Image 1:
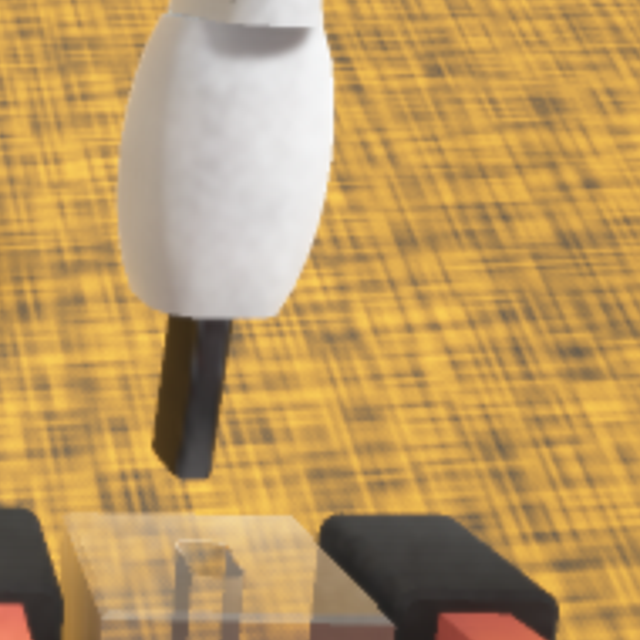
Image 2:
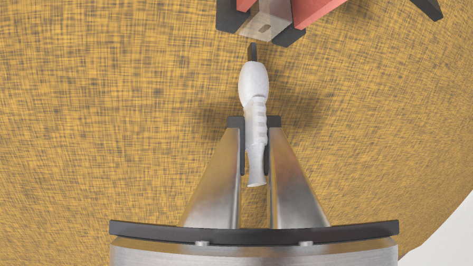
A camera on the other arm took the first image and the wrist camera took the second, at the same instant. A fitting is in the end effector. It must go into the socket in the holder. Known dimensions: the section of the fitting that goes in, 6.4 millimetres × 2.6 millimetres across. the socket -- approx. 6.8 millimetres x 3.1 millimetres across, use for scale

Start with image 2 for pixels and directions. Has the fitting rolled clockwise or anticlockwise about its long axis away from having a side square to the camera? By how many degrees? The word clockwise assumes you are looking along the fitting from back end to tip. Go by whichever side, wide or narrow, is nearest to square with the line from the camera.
Can't tell exactly from this view: probably between 38.0° clockwise and 8.0° clockwise. I'd look again from closer, or from another side.
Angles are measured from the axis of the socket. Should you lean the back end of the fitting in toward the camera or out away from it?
away
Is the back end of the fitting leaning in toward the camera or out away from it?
toward
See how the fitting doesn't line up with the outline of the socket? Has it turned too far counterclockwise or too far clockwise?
counterclockwise
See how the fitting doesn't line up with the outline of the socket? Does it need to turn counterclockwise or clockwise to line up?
clockwise
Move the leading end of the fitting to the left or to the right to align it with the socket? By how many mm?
5.9 mm right
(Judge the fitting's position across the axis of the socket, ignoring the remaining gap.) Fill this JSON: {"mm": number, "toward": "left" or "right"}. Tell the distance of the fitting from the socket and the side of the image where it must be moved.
{"mm": 5.9, "toward": "right"}
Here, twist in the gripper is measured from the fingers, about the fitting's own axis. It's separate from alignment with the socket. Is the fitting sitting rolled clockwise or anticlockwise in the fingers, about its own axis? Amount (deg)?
20.8° clockwise
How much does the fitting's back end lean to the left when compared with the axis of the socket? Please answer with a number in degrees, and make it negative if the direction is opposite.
-1.4
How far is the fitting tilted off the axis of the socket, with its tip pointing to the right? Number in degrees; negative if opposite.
-1.4
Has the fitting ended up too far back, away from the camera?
Yes
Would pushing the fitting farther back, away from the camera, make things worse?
Yes
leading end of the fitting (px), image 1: (180, 463)
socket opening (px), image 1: (209, 558)
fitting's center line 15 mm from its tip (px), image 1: (209, 247)
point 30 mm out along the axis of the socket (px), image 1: (245, 46)
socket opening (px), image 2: (264, 28)
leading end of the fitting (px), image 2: (251, 46)
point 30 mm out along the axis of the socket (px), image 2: (266, 94)
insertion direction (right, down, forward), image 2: [0.00, -0.98, 0.18]
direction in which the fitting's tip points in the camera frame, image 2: [-0.01, -0.95, 0.31]
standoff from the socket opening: 3.0 mm
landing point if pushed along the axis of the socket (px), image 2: (251, 40)
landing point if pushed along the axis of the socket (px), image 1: (177, 505)
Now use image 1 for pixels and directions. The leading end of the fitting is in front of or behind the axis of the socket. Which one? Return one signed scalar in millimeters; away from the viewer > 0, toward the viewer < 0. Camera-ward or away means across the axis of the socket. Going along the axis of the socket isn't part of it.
11.2
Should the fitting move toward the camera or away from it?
toward
